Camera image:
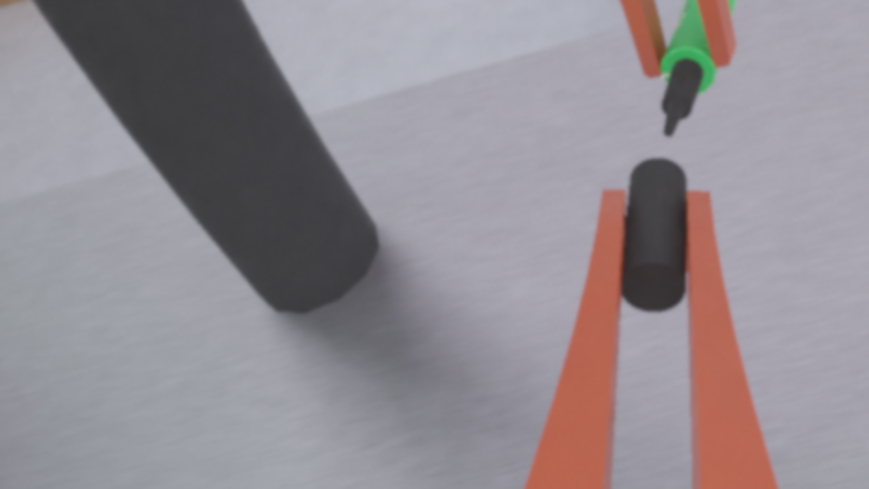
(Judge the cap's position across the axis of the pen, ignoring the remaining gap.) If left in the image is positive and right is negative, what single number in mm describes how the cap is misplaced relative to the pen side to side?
-1.1 mm
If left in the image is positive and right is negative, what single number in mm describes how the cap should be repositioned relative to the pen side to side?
+1.1 mm
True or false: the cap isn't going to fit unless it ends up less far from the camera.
False
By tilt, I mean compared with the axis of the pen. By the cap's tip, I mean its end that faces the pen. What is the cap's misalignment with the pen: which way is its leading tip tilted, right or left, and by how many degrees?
Left, 8.5 degrees
